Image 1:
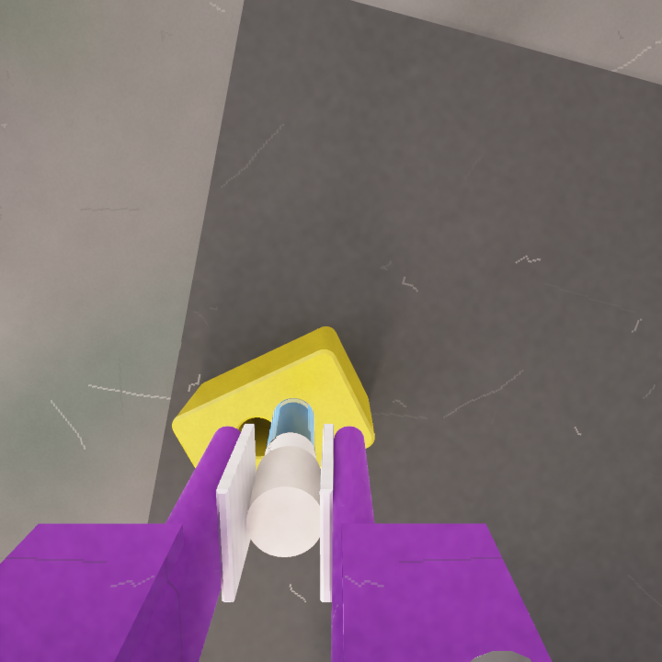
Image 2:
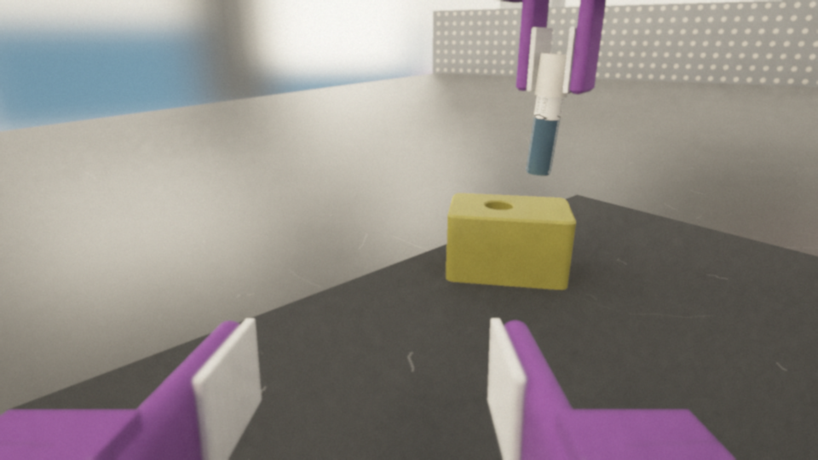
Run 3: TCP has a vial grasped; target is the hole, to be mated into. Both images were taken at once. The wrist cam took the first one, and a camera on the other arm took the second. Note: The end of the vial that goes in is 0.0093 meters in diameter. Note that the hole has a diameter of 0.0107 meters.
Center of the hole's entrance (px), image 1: [257, 438]
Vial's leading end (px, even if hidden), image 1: [293, 416]
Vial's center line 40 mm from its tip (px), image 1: [285, 512]
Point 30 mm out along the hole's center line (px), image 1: [234, 503]
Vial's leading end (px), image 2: [538, 173]
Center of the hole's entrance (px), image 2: [498, 204]
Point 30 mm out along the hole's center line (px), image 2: [504, 126]
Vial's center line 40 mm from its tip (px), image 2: [556, 62]
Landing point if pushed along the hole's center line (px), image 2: [535, 202]
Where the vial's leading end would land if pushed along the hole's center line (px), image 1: [297, 397]
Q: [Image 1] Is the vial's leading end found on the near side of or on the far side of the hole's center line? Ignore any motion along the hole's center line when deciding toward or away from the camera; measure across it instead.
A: Near side
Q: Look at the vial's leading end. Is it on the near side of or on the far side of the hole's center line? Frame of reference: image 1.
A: Near side
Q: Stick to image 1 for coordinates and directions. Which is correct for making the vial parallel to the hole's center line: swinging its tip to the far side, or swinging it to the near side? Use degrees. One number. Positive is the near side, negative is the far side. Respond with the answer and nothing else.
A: 2
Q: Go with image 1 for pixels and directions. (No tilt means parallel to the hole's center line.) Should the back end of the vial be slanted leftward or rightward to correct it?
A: It should be slanted leftward.
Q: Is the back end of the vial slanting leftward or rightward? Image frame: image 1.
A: It slants rightward.
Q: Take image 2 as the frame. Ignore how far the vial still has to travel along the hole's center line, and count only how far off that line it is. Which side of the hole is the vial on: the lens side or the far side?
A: the far side
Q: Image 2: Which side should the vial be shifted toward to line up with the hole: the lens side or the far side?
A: the lens side
